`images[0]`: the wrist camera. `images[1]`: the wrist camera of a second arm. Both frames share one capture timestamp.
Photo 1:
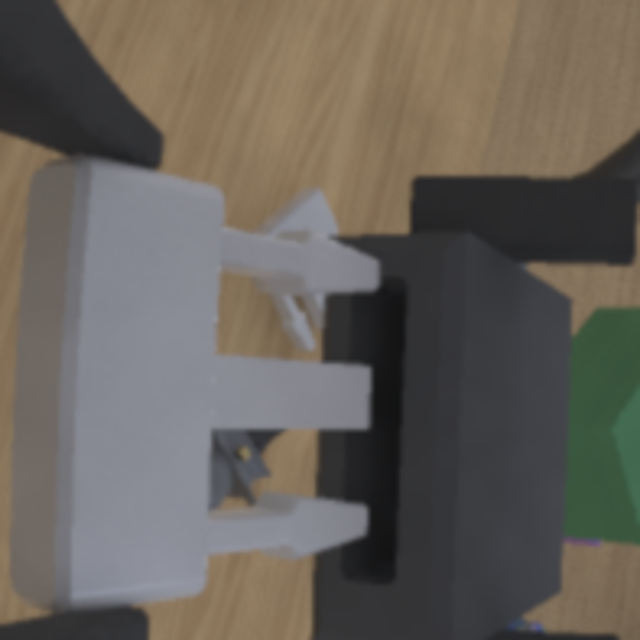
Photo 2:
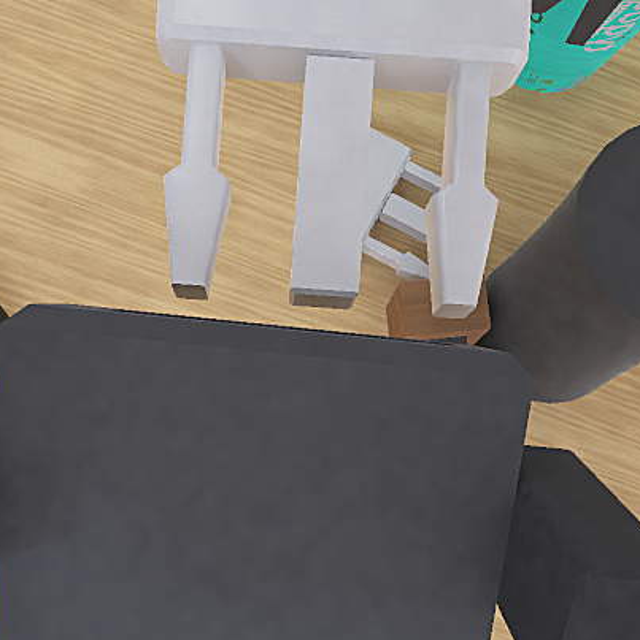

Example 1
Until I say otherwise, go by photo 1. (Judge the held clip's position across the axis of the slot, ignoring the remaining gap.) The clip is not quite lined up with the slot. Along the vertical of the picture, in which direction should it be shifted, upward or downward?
Downward

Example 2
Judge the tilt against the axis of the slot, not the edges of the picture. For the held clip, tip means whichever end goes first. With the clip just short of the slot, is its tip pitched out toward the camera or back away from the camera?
Out toward the camera

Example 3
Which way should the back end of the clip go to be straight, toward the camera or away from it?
Toward the camera, by 14°.

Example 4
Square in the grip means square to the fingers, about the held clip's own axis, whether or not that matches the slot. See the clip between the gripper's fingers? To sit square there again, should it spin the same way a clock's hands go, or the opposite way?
It should spin the opposite way to a clock's hands, by 3°.

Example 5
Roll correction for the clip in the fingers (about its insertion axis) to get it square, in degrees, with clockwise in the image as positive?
-3°

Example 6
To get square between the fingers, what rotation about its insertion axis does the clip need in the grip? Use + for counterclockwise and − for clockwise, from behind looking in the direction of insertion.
3°

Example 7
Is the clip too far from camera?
Yes

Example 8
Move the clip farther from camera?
No

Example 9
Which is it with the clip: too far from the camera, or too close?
Too far from the camera, 1.8 mm.

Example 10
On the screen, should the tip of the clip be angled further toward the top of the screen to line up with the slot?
No

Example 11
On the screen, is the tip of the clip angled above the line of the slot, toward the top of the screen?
Yes

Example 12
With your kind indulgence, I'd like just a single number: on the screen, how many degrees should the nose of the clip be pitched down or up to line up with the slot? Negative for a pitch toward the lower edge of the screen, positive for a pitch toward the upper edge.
-2°
